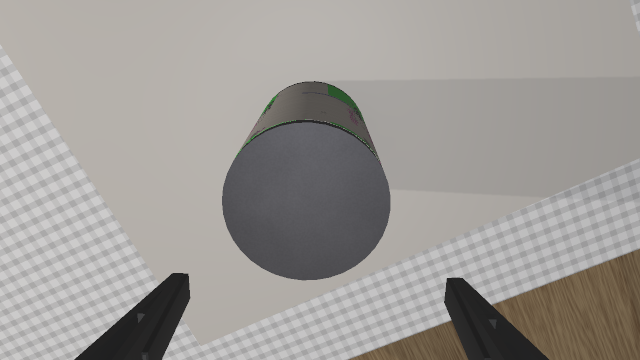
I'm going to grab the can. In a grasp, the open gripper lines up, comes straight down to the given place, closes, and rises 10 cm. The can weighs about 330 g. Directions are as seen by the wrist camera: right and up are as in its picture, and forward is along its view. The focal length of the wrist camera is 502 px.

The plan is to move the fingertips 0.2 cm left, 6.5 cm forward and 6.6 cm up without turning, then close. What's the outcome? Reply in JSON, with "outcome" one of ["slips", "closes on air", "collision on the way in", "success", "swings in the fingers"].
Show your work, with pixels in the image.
Open fingertips: (222, 106) and (402, 109)
Their height above the table: 8.4 cm
Way in: clear.
The fingers overlap it by 3.8 cm from their tips.
They meet a corner or a slope.
That's too steep for friction to hold.
Answer: {"outcome": "slips"}

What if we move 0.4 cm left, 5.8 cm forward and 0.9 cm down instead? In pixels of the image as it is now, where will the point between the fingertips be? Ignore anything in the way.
(308, 280)

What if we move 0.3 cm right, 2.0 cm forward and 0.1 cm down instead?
(325, 279)

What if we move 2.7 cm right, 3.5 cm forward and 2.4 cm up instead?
(389, 204)

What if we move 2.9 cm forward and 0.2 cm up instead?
(317, 264)

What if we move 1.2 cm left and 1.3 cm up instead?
(278, 246)

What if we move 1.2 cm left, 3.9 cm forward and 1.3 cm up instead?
(287, 233)
